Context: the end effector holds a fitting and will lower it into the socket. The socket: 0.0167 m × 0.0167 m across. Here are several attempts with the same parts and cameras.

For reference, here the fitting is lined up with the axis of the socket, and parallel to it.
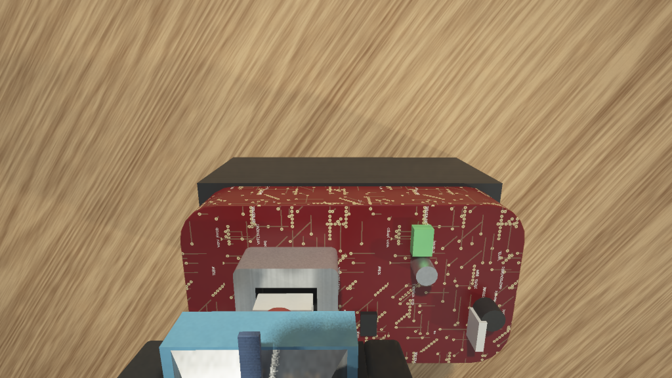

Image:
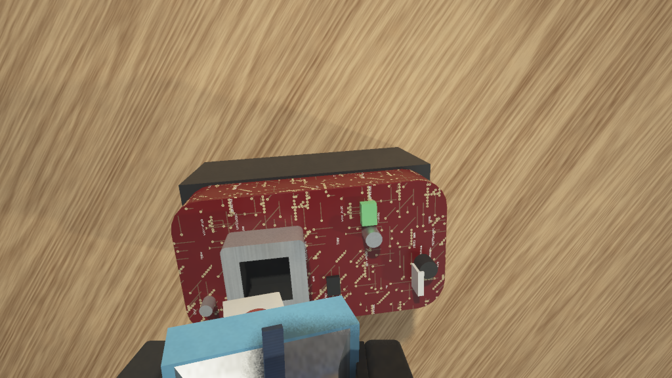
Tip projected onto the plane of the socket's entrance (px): (260, 271)

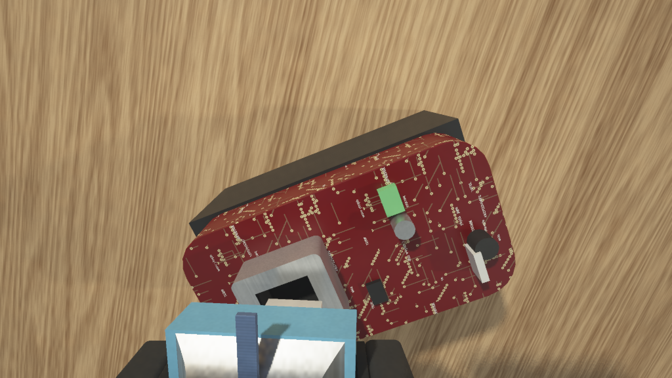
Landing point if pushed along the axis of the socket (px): (298, 305)

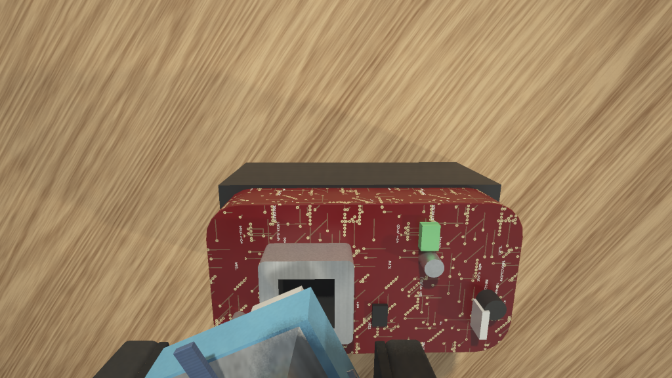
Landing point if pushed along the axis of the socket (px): (292, 298)

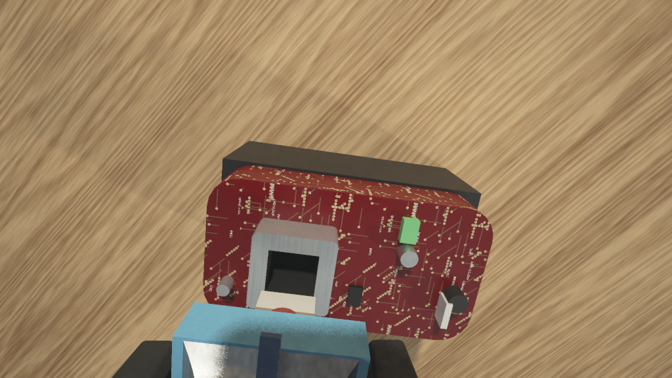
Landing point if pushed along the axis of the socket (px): (293, 275)

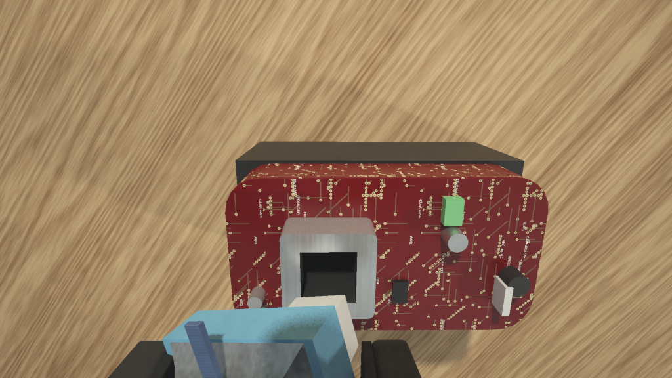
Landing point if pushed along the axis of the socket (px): (328, 296)

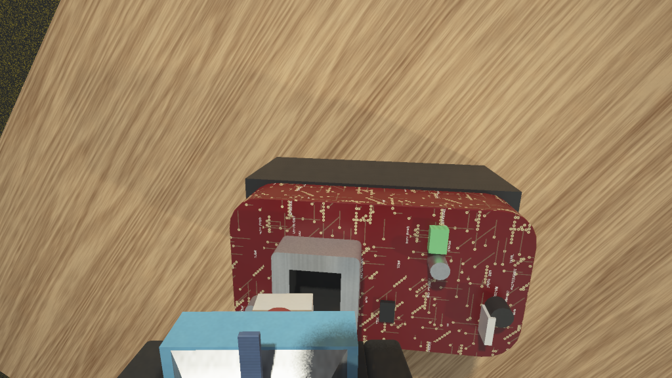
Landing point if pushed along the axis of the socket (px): (299, 283)

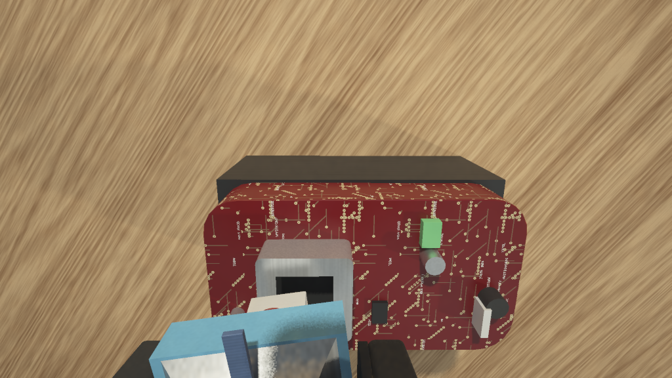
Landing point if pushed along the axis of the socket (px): (286, 301)
